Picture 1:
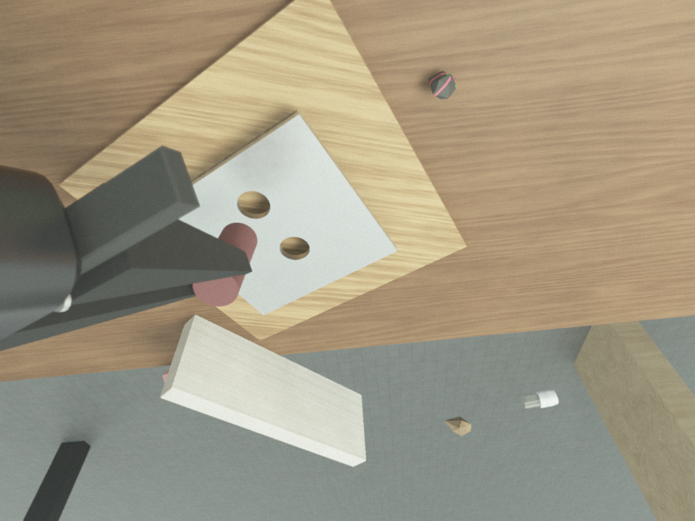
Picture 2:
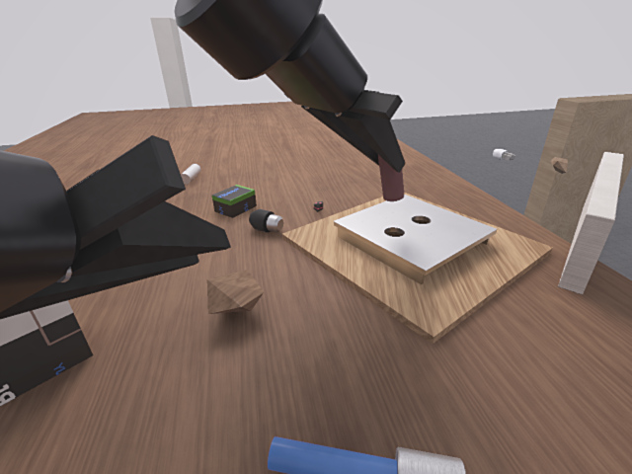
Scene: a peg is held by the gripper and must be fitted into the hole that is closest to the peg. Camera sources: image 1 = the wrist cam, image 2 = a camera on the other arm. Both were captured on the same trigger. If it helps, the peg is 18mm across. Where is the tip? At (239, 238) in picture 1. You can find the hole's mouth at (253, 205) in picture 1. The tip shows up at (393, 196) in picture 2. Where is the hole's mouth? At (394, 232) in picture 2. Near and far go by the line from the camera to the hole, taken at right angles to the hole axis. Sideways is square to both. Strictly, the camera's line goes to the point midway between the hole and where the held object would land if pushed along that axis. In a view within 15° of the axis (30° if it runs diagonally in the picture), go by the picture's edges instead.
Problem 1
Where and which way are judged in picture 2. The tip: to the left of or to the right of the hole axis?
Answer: left
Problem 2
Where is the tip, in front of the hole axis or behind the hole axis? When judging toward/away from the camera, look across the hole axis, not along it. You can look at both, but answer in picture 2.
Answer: in front
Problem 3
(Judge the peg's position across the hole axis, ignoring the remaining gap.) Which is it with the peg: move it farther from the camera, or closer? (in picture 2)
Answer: Move it farther from the camera, 3 mm.
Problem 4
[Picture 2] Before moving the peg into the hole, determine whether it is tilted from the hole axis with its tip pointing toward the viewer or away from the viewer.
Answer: away
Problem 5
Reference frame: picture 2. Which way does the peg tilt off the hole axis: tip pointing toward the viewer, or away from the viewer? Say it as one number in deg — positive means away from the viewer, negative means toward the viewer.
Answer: 5
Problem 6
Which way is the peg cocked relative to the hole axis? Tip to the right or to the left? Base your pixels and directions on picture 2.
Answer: right
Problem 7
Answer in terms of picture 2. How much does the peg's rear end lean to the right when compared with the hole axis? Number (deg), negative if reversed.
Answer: -10
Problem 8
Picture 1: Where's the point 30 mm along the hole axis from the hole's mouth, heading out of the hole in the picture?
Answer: (245, 238)
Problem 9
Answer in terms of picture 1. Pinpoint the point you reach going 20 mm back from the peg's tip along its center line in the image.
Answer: (229, 259)
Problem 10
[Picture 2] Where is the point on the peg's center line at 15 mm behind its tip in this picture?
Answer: (392, 180)
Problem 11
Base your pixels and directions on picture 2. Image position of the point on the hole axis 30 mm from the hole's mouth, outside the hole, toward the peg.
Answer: (397, 201)
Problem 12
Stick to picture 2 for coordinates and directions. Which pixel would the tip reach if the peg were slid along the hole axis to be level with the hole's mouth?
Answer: (390, 233)
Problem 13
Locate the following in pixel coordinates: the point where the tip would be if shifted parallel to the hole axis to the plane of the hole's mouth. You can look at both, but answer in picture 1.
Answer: (249, 199)
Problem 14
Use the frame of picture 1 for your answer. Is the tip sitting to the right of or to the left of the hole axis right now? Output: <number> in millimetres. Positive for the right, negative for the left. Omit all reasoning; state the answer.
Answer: -3
